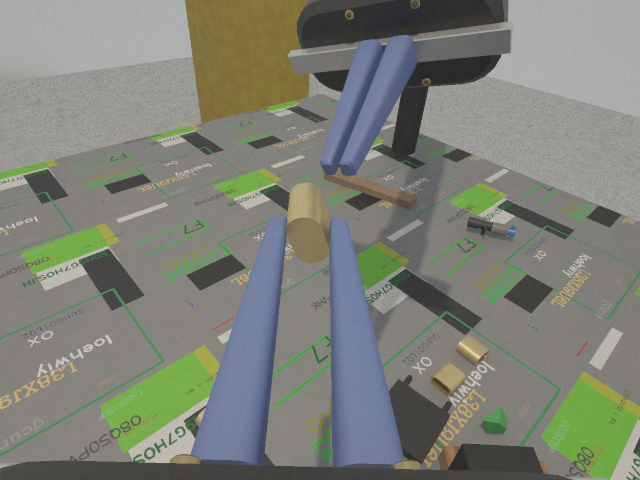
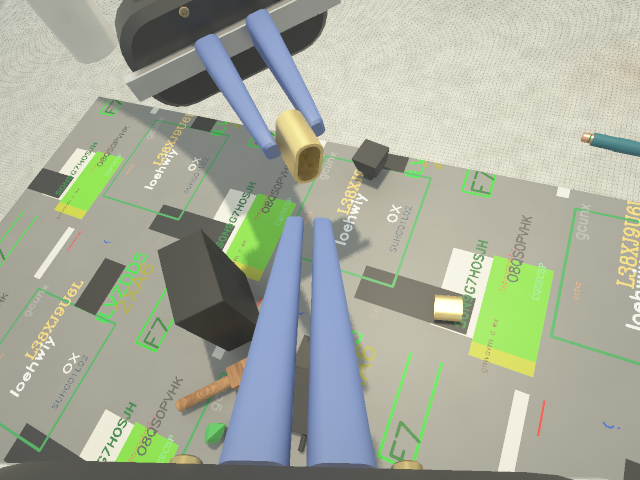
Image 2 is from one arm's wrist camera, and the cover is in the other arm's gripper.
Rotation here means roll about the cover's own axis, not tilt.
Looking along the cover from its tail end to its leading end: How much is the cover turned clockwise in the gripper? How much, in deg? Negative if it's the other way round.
-19
